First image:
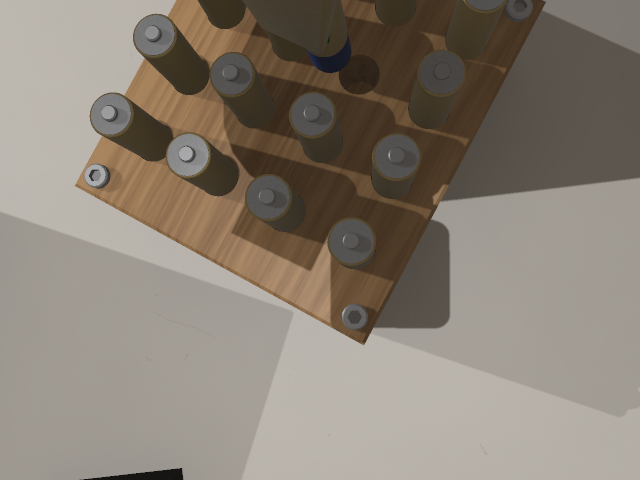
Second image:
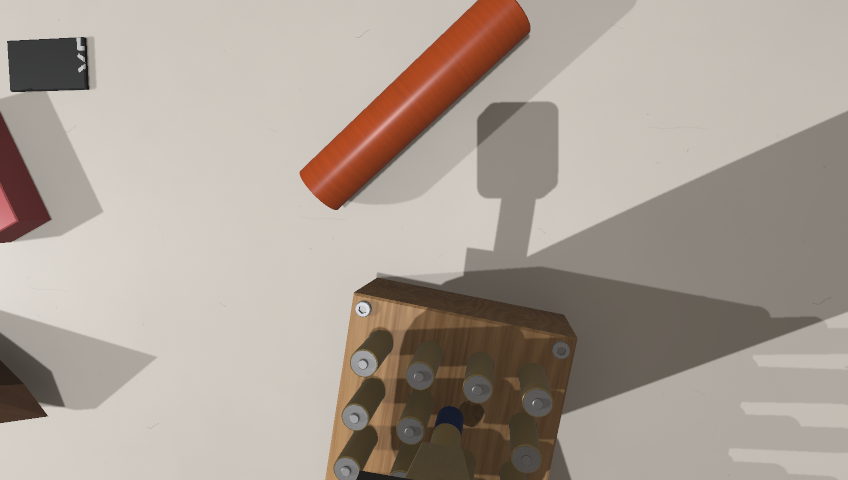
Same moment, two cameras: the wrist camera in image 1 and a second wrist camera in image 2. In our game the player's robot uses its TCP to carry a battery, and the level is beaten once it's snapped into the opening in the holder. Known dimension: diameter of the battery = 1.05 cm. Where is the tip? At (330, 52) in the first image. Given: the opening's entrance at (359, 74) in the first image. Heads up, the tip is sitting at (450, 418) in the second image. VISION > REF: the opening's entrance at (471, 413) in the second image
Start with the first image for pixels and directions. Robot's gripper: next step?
Swing the battery's rear end 3° to the right and 4° away from the viewer, pivoting on its tip. Shift the battery 7 mm to the right and 4 mm toward the viewer. Then slide it straight in.
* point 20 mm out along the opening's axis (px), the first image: (357, 41)
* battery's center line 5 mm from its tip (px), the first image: (328, 45)
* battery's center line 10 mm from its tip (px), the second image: (447, 432)
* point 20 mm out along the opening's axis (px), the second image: (468, 438)
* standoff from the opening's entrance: 7 mm
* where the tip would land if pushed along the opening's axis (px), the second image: (452, 410)
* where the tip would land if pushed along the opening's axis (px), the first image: (332, 63)

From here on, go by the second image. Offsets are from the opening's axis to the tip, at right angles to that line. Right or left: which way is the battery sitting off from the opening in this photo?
left
